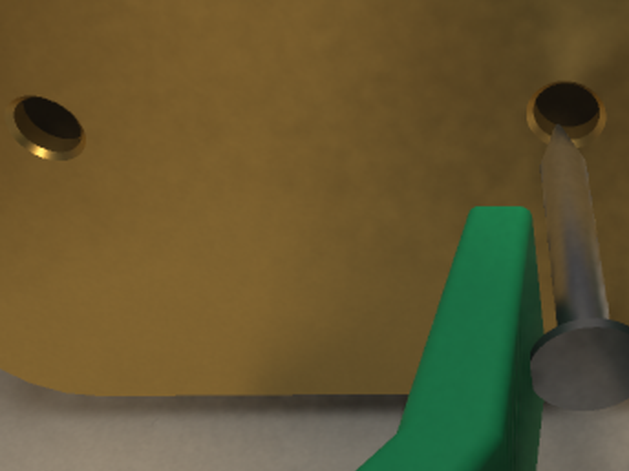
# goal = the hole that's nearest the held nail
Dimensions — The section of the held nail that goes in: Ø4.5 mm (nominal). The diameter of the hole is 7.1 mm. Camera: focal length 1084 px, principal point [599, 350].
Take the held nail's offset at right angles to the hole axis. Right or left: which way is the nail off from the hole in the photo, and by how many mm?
Left, 0.7 mm

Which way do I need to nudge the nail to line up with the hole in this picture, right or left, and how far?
Right, 0.7 mm

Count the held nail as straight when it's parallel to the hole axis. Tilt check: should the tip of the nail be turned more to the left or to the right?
right

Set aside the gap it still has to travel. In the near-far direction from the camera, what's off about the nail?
It's too near the camera.

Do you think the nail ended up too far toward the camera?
Yes

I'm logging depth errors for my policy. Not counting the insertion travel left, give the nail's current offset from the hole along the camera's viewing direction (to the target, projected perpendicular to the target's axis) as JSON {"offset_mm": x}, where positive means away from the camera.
{"offset_mm": -0.9}
